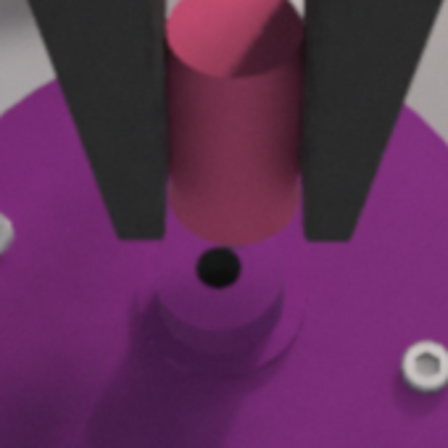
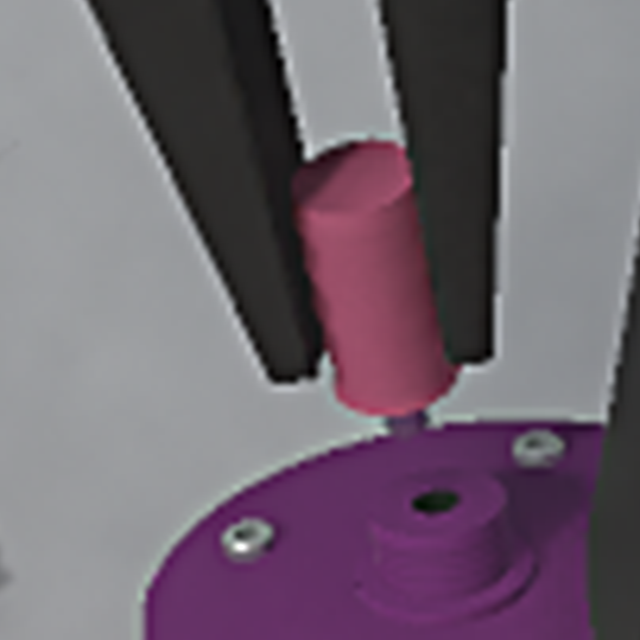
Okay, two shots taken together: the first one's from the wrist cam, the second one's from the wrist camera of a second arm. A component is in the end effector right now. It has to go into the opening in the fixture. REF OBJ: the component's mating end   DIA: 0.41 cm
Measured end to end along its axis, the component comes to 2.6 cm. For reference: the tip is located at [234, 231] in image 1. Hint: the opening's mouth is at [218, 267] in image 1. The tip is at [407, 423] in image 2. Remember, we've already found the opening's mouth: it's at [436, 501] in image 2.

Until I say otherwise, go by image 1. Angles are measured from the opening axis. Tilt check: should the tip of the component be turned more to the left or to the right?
right
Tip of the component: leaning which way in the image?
Left
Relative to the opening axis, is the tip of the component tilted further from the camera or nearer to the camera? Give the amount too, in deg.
11.9° nearer
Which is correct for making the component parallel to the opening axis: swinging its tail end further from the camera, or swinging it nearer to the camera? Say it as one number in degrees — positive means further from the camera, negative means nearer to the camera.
-11.9
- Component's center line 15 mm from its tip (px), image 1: [234, 120]
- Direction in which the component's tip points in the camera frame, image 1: [0.00, 0.66, 0.75]
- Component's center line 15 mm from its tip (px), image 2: [378, 285]
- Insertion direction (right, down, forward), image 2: [0.15, 0.85, 0.50]
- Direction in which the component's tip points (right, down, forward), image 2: [0.21, 0.72, 0.66]
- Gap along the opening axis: 0.8 cm
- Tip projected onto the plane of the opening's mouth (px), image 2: [416, 503]
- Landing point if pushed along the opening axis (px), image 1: [237, 266]
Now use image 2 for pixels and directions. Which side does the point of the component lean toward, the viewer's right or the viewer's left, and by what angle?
The viewer's right, 3.9°
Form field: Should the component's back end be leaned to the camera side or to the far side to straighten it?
The back end should be leaned 11.8° to the far side.
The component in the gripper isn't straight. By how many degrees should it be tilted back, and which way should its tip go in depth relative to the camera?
11.8°, tip toward the camera
